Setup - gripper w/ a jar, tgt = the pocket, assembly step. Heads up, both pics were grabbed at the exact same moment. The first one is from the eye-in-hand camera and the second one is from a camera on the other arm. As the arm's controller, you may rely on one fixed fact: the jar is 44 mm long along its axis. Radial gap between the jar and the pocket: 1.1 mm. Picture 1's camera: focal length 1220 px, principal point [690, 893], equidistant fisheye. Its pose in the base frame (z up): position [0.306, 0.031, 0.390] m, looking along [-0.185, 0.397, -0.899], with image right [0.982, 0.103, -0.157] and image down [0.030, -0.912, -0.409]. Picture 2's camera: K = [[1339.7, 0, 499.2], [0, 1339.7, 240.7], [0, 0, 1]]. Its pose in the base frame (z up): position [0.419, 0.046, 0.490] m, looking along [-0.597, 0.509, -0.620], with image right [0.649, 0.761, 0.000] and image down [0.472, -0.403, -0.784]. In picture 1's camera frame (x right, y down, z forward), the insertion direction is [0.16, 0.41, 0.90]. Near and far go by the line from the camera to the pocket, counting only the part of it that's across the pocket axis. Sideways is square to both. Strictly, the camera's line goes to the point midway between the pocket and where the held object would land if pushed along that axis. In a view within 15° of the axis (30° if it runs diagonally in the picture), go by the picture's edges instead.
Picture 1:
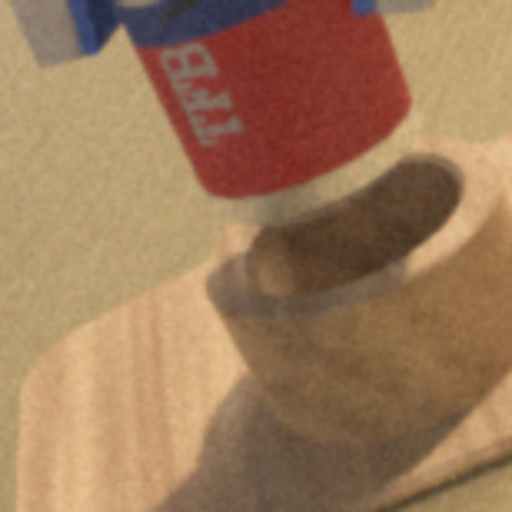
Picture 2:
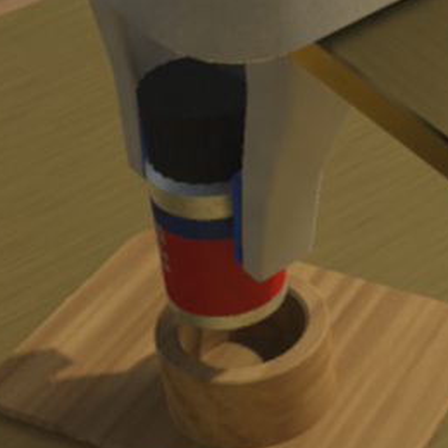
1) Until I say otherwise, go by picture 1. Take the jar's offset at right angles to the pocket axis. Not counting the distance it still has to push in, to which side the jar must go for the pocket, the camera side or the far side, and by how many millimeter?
To the far side, 2 mm.
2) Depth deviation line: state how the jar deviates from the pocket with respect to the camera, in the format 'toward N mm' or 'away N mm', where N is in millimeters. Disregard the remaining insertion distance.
toward 2 mm
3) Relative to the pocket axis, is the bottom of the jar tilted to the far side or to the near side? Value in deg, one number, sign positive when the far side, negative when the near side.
-1
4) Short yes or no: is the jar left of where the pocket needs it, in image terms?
Yes
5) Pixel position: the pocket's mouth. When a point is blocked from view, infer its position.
[347, 218]
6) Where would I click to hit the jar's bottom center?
[320, 175]
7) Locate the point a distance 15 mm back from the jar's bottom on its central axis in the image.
[265, 43]
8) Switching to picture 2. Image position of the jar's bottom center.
[228, 298]
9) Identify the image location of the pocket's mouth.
[241, 321]
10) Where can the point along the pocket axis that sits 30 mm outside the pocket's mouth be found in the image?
[220, 186]
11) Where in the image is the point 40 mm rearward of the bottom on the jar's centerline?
[202, 105]
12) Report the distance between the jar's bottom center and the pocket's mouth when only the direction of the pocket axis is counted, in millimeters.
7 mm
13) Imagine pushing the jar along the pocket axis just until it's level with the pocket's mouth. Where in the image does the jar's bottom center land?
[233, 327]
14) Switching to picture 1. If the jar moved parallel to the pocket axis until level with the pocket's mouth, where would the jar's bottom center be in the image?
[344, 229]
